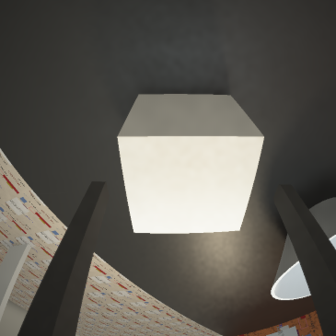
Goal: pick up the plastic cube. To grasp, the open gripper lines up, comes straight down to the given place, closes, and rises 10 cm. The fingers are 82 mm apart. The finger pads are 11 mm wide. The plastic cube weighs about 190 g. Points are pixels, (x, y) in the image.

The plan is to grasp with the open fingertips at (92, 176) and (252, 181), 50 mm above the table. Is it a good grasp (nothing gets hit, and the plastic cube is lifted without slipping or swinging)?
Yes
